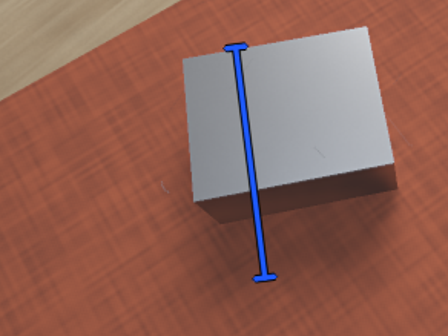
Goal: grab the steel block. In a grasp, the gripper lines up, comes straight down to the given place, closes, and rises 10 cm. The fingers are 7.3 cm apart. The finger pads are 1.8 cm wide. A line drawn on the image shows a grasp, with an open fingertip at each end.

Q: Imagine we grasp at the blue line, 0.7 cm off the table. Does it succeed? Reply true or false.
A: true
